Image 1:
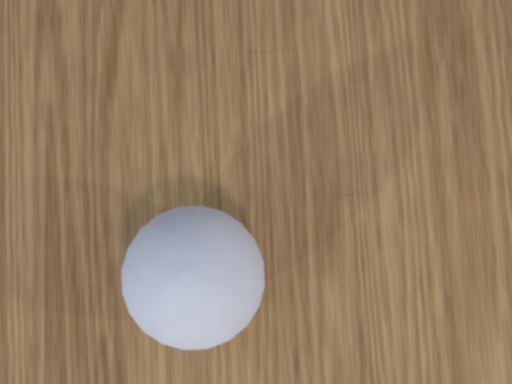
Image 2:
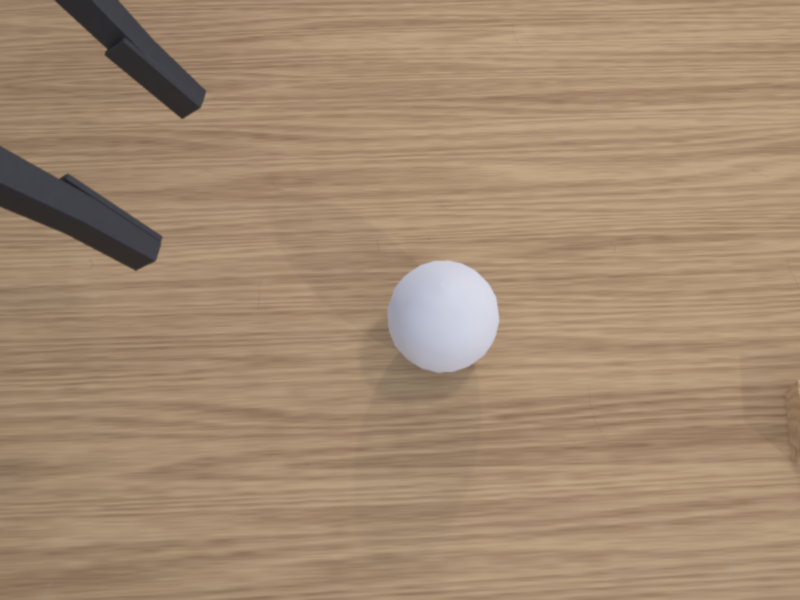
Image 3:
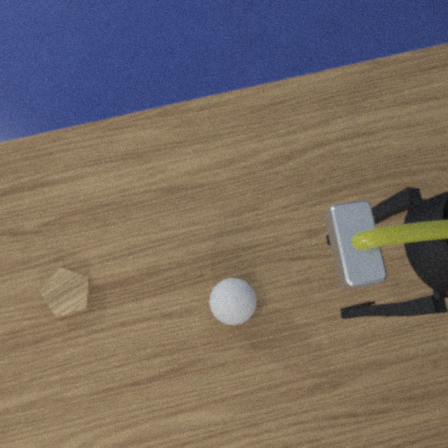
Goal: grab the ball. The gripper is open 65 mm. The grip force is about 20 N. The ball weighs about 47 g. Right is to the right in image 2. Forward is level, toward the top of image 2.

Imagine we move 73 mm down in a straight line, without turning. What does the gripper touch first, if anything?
Nothing
